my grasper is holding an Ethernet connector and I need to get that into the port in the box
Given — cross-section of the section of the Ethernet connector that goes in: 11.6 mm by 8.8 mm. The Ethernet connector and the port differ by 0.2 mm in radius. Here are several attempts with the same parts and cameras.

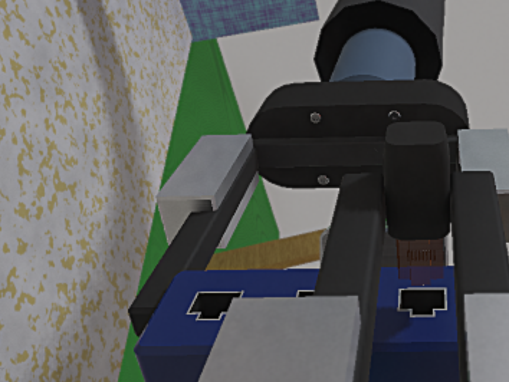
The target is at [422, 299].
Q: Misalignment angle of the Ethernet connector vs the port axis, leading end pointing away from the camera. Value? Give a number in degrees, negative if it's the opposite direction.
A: 0

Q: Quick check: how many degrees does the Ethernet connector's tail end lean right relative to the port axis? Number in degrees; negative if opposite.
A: 0

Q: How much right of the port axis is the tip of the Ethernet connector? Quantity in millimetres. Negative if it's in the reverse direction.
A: 0

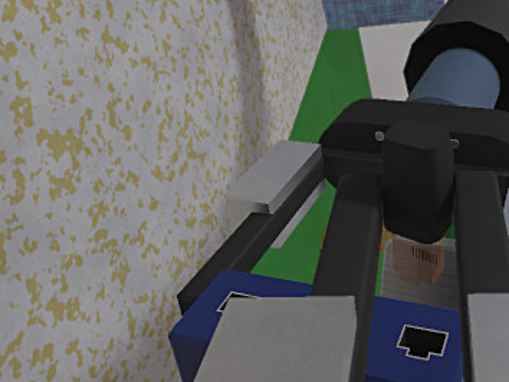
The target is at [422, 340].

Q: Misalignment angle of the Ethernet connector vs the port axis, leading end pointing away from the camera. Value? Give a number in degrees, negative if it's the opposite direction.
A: 1

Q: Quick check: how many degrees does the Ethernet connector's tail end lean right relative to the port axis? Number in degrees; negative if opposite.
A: 1

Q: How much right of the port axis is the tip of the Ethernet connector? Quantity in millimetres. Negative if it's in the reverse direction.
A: 0

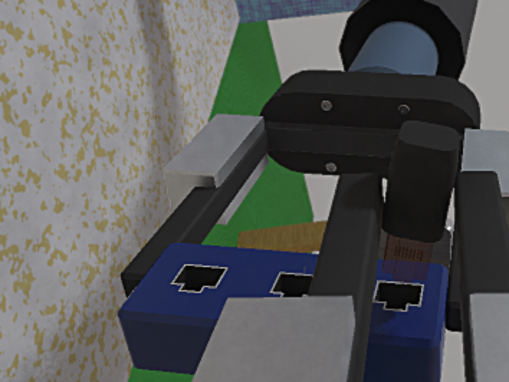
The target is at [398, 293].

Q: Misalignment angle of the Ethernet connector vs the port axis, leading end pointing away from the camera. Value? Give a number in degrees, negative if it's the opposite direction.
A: 2

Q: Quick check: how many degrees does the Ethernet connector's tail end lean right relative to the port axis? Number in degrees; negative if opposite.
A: 8

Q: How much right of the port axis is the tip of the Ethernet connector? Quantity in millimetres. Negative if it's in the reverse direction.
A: 2

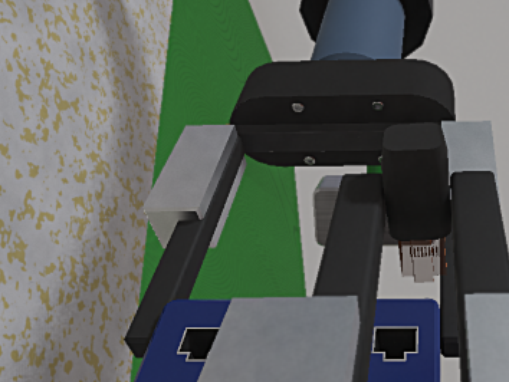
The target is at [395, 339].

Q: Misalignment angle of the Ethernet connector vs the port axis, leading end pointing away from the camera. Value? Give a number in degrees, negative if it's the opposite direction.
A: -10

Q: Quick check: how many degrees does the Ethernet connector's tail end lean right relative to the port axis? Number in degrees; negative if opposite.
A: -1

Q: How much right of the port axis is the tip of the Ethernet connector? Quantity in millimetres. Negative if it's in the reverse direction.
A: 10

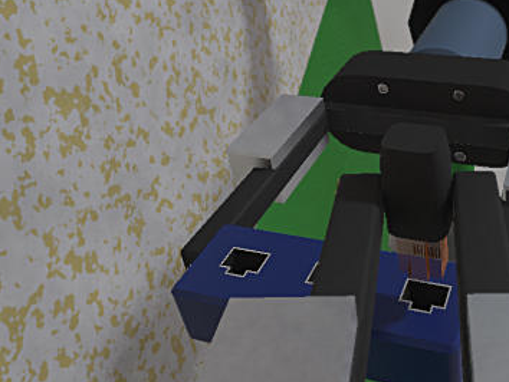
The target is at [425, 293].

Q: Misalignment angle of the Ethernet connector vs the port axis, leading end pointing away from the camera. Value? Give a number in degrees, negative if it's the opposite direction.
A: 0

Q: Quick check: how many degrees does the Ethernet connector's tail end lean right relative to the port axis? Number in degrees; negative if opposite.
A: 0

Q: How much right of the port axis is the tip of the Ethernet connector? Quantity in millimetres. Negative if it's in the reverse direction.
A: 0

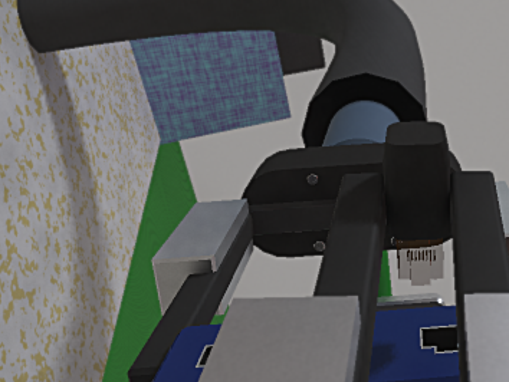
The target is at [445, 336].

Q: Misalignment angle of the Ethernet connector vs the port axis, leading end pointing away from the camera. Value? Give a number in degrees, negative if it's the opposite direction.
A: 10

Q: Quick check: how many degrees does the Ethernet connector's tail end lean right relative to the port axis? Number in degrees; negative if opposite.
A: 1

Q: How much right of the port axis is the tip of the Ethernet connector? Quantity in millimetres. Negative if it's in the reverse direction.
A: -5

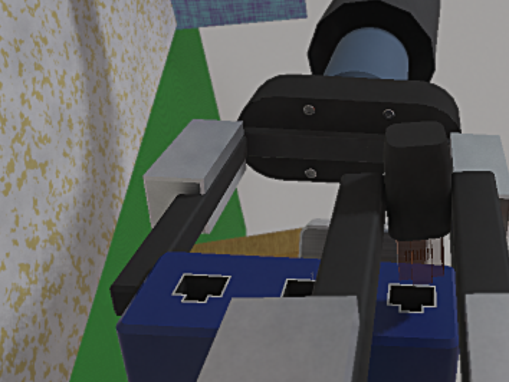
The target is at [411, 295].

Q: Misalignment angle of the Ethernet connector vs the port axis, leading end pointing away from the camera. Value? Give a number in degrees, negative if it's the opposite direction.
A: 2

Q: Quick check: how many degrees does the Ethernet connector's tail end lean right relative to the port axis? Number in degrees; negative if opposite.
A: -4

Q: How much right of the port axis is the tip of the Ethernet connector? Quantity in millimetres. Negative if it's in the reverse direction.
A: 2

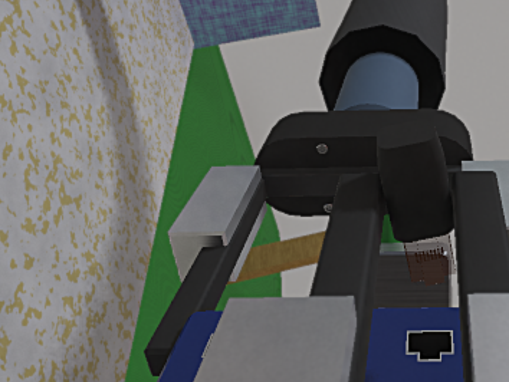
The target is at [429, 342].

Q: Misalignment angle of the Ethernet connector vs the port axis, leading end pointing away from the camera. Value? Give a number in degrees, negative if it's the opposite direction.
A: 0

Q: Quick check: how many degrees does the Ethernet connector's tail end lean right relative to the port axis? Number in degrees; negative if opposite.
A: -7

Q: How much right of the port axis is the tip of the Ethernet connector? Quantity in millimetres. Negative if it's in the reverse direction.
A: 1
